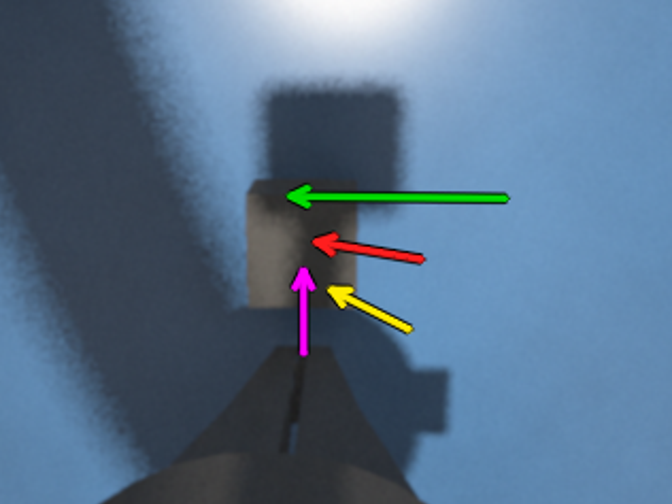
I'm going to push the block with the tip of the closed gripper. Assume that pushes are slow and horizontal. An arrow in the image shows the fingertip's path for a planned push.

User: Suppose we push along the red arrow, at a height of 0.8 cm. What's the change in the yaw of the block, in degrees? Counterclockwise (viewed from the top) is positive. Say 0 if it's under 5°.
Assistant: 0
